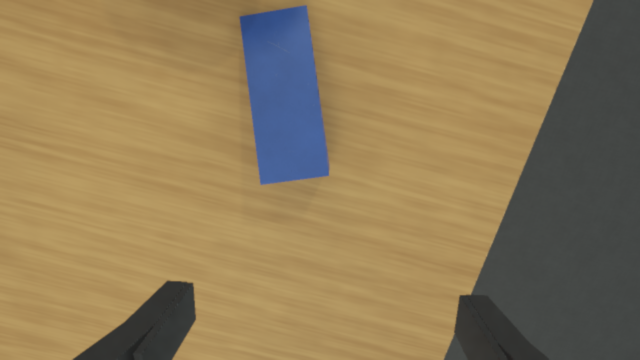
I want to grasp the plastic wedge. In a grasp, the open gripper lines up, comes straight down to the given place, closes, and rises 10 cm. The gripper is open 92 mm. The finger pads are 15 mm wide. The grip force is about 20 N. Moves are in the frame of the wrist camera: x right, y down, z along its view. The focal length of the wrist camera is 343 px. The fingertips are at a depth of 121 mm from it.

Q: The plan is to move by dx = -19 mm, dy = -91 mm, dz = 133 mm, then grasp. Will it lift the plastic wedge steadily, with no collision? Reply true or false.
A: true

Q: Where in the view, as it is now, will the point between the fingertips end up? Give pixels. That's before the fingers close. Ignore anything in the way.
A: (296, 118)

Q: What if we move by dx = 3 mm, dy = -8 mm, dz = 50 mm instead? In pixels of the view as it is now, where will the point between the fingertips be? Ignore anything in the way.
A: (328, 253)

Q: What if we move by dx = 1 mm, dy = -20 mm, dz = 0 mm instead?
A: (326, 249)
